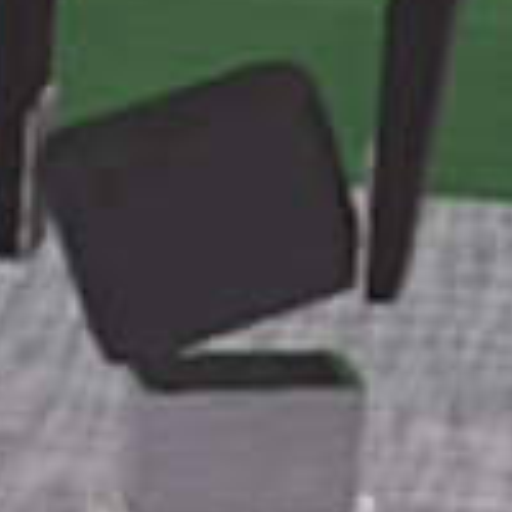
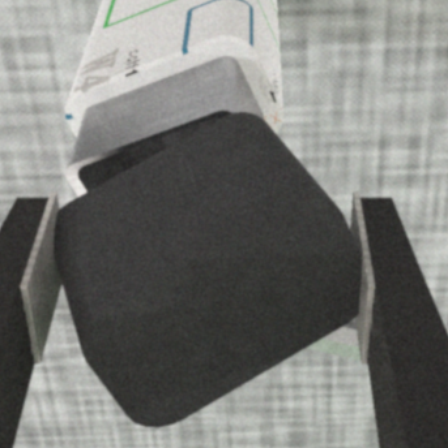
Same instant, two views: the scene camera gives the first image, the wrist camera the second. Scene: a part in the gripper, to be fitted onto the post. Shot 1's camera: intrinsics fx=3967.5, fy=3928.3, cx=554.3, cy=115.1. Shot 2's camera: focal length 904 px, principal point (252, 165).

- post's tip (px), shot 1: (245, 371)
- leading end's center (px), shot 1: (232, 302)
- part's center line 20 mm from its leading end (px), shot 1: (181, 144)
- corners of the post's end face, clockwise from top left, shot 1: (121, 352), (341, 347), (371, 389), (145, 395)
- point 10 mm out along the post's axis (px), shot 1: (251, 289)
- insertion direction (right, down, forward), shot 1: [-0.09, 0.96, 0.28]
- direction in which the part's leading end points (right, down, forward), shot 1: [0.26, 0.91, 0.32]
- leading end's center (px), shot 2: (177, 213)
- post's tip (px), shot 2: (165, 176)
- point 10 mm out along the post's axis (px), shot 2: (159, 218)
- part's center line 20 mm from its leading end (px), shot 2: (224, 299)
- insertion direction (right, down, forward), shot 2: [0.00, -0.55, 0.84]
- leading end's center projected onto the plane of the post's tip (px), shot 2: (181, 180)
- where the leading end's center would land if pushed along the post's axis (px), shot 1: (227, 366)
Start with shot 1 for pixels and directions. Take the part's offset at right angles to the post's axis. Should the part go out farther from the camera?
No
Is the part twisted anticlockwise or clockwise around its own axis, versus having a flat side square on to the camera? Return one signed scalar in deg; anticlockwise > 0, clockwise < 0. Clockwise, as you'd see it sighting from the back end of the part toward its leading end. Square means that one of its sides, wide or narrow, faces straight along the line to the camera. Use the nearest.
6
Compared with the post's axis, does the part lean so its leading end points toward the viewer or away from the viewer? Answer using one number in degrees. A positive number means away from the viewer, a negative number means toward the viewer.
2
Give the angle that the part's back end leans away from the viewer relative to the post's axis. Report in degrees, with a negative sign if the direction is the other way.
-2
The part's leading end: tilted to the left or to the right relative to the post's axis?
right
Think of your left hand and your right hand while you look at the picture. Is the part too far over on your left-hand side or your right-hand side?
It's too far over on the left-hand side.
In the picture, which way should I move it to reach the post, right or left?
right
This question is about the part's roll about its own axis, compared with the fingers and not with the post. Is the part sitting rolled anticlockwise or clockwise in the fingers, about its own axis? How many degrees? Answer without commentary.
anticlockwise, 23 degrees
